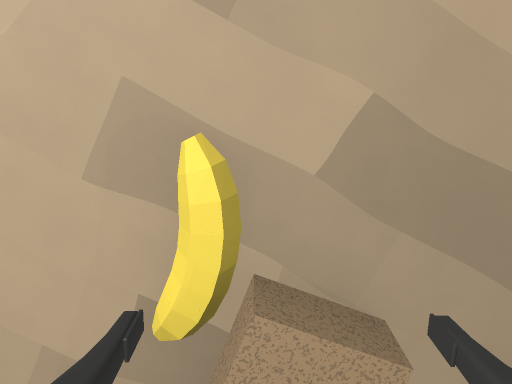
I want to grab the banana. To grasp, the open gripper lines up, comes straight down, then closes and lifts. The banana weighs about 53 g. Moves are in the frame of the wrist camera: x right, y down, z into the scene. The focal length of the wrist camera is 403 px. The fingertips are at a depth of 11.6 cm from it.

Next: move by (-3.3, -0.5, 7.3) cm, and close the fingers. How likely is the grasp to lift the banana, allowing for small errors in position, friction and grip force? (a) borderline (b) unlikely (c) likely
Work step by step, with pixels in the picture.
Open fingertips: (116, 259) and (290, 262)
Their height above the table: 3.0 cm
Way in: clear.
Between the pads: nothing. They close 0.3 cm short of it.
Answer: b
